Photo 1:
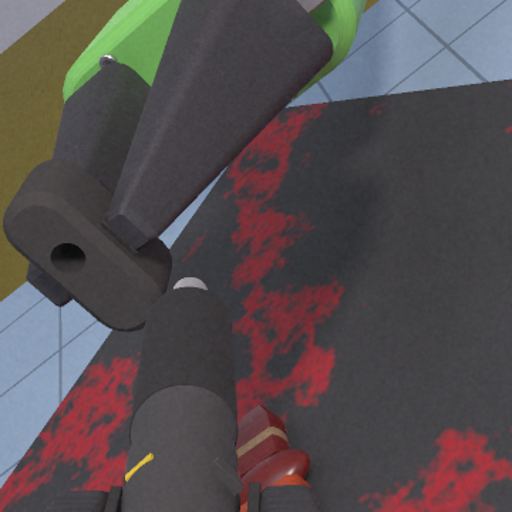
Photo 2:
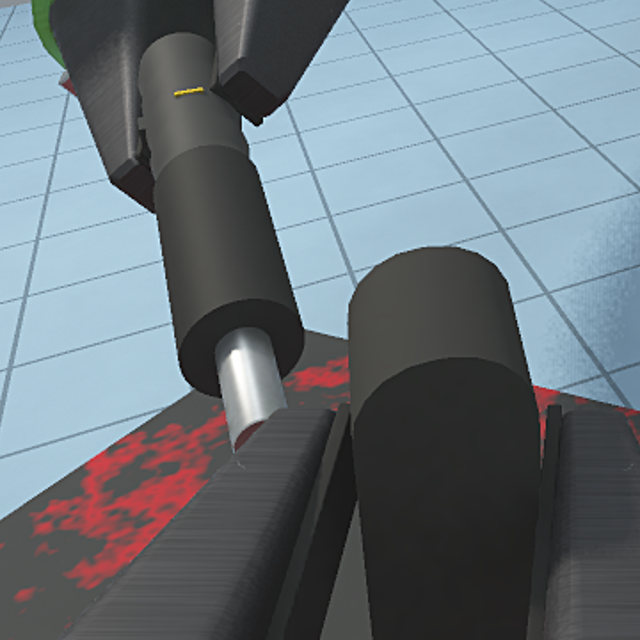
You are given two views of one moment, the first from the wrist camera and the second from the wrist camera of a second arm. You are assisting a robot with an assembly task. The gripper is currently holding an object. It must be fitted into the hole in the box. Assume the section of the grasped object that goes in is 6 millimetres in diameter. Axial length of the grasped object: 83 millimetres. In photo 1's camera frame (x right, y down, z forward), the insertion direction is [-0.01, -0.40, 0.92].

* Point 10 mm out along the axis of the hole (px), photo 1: [55, 286]
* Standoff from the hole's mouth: 12 mm
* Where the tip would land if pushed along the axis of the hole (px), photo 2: [259, 531]
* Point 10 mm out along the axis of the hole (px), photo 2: [427, 300]
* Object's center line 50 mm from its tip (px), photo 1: [183, 442]
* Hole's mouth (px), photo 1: [68, 258]
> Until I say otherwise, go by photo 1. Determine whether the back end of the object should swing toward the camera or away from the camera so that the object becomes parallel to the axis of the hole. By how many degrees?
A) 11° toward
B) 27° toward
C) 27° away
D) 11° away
D
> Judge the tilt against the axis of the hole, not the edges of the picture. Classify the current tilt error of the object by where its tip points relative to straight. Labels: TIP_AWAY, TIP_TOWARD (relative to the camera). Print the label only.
TIP_AWAY
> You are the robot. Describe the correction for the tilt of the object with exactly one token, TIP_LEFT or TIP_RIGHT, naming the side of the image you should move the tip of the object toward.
TIP_RIGHT
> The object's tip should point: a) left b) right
b
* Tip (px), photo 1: [190, 293]
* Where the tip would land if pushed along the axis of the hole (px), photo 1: [196, 259]
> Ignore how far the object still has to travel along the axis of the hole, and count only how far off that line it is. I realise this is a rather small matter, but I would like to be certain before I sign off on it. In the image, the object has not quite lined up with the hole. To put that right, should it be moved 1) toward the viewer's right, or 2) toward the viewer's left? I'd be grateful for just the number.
2
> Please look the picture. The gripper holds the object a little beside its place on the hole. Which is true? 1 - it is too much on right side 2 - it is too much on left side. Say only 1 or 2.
1
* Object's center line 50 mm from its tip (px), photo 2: [205, 179]
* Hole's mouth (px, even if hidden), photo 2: [436, 366]
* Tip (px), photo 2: [263, 442]
